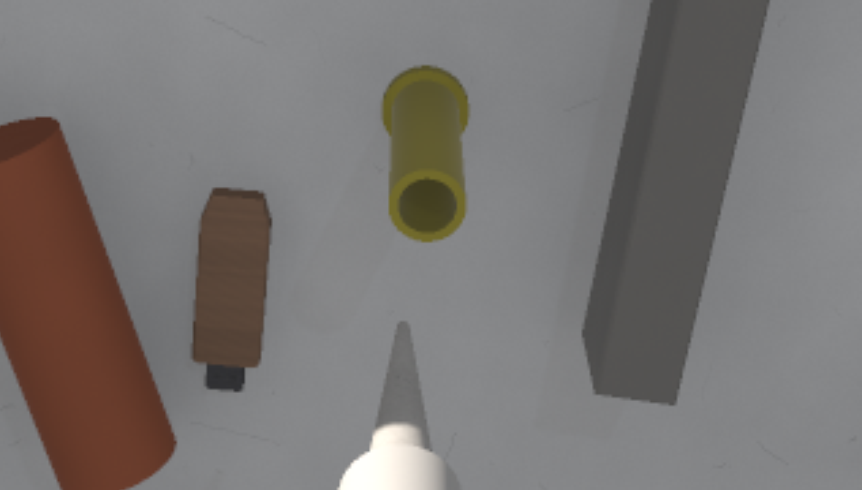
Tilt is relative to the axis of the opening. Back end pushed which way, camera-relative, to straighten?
Away from the camera.
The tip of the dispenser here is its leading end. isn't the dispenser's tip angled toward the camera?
no
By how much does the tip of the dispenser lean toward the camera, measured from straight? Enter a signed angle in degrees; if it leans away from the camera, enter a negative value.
-2°
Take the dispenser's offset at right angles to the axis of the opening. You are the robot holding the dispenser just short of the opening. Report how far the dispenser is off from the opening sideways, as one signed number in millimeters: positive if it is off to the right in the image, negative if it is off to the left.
-4.0 mm
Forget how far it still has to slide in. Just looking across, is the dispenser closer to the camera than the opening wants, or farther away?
farther away
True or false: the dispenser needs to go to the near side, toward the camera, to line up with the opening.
True
